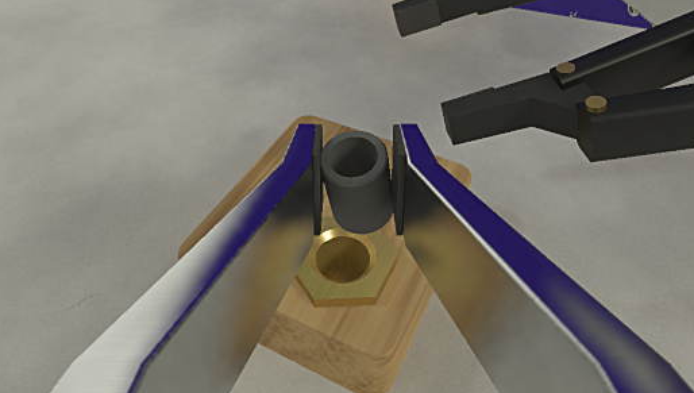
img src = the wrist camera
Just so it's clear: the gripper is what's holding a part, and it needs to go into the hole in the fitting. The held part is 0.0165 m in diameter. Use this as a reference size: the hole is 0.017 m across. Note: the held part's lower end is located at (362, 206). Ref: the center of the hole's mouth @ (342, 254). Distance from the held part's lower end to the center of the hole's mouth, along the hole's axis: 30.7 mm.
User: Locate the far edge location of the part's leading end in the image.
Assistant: (362, 180)
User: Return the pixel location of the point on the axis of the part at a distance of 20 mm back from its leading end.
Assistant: (353, 161)
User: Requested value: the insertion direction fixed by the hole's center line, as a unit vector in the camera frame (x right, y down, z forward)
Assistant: [0.00, 0.80, 0.60]
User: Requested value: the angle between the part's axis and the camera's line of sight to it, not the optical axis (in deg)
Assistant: 32°
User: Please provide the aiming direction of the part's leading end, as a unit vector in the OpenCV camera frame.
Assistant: [0.13, 0.68, 0.72]
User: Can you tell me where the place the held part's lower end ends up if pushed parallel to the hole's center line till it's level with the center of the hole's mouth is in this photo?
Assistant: (361, 277)
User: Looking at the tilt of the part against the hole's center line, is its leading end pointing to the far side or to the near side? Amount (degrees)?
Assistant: Far side, 10°
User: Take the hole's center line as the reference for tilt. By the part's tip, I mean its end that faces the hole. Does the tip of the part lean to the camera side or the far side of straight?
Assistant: It leans to the far side, by 10°.
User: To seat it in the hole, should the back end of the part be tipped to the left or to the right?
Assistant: right
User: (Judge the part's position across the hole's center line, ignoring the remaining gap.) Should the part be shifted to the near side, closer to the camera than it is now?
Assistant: No
